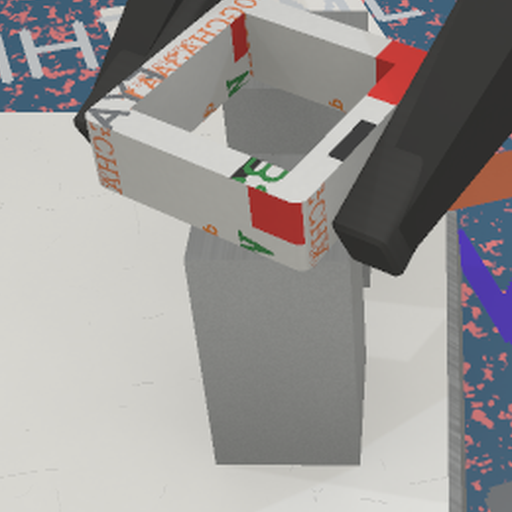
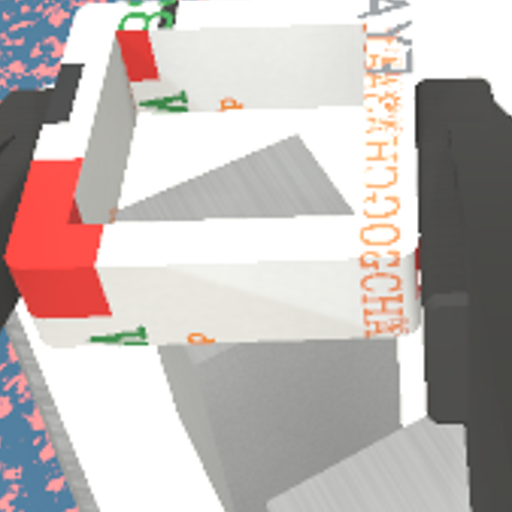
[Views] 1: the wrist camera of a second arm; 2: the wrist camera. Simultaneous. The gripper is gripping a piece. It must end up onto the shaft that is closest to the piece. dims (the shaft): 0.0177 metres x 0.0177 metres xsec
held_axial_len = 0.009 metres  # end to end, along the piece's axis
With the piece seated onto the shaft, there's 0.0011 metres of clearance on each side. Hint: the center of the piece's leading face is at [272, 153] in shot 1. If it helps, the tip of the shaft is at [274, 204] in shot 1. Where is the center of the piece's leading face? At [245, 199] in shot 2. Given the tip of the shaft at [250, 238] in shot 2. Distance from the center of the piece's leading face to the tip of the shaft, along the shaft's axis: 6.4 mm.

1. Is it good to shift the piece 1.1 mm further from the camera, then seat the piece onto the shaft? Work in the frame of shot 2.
Not yet. Twist the piece 29 degrees anticlockwise, as seen from its rear end. Then make that move, and guide it straight on.

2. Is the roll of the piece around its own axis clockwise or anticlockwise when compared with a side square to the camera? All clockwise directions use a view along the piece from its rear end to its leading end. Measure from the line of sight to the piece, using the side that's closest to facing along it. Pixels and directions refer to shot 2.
clockwise
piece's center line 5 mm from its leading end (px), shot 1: [268, 118]
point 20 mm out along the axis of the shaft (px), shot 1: [260, 58]
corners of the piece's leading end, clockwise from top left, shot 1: [94, 185], [244, 53], [441, 124], [306, 276]
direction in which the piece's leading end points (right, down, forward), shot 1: [0.02, 0.78, 0.63]
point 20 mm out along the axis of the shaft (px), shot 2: [216, 65]
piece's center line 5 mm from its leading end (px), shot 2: [237, 155]
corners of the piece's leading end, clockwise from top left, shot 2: [103, 86], [413, 76], [422, 338], [37, 351]
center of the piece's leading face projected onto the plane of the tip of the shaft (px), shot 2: [254, 248]
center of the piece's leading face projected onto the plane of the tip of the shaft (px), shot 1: [276, 197]
